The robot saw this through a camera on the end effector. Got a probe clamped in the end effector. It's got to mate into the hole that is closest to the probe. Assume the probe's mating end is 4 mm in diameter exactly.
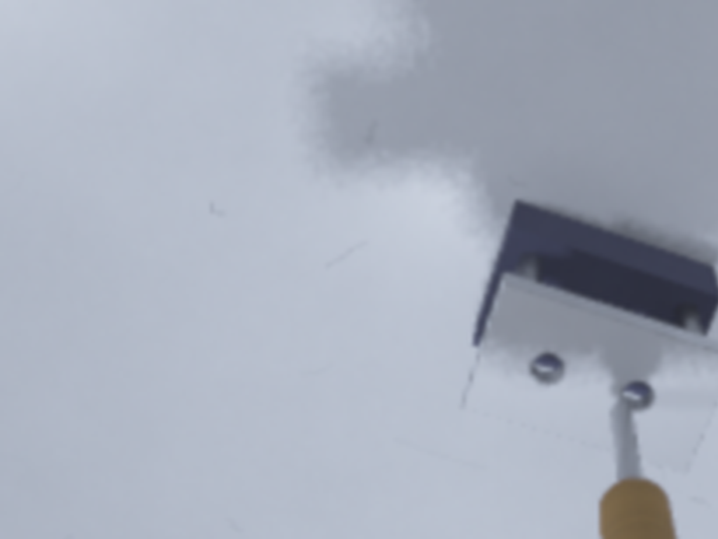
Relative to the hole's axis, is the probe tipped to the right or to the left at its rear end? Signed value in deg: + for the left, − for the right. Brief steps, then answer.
Tip at (619, 399)
30 mm back along its center line: (629, 475)
If it were straight, that would be at (625, 491)
The difference has a component of 5.3 px to the right
At about 6.56 px/mm, that's 5.3 / 6.56 = 0.8 mm
Its rear end leans asin(0.8 / 30) = 2° that way, so its tip points to the left
So: -2
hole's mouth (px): (637, 396)
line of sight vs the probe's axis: 23 degrees
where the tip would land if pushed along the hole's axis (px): (619, 396)
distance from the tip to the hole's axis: 3.2 mm
